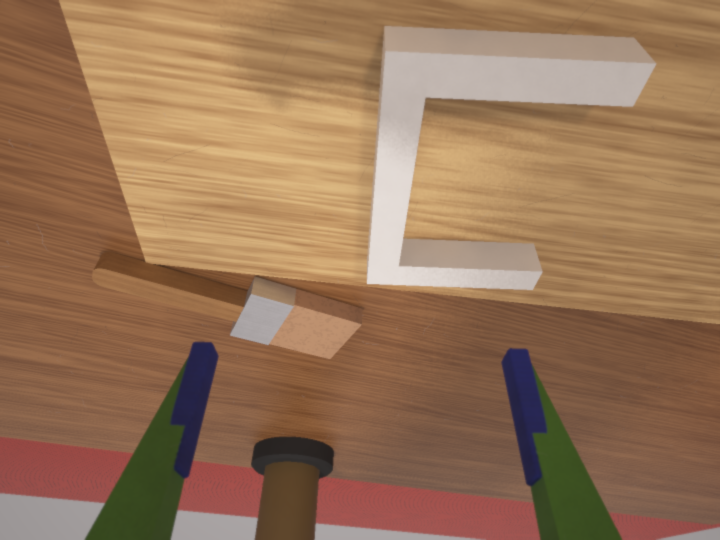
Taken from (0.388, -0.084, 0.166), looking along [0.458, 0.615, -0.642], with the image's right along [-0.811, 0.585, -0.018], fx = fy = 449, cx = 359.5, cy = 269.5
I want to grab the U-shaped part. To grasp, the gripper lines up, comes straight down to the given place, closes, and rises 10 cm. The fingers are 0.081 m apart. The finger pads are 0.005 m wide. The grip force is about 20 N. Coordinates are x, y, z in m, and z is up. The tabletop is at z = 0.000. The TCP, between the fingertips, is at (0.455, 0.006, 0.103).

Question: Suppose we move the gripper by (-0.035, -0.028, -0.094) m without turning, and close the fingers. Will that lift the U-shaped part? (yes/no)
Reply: no

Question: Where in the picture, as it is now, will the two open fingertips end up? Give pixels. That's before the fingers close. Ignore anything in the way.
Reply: (282, 43) and (519, 47)

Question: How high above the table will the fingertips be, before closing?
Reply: 0.009 m

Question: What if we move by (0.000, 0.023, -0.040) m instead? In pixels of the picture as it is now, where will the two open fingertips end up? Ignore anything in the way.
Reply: (289, 281) and (508, 285)

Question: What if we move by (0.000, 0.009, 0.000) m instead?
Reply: (240, 361) and (515, 367)

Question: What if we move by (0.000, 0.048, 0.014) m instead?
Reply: (321, 449) and (569, 454)

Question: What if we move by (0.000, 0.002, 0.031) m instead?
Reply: (194, 465) and (531, 472)
